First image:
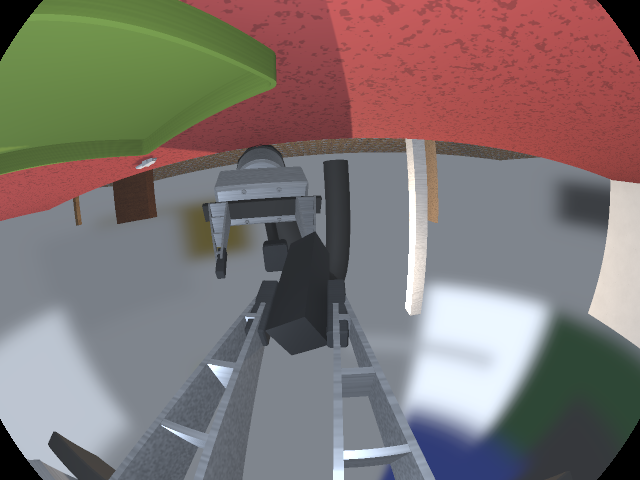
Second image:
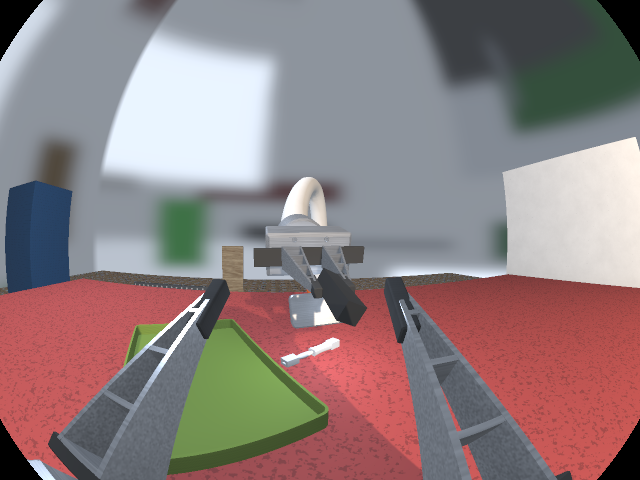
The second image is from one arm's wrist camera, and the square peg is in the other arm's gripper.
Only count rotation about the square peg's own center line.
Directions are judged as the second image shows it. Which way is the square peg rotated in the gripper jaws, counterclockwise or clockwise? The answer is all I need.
clockwise

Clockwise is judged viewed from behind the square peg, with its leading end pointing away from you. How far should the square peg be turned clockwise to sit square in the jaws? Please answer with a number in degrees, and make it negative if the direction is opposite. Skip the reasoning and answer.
+27

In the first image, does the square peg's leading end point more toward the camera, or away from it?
away
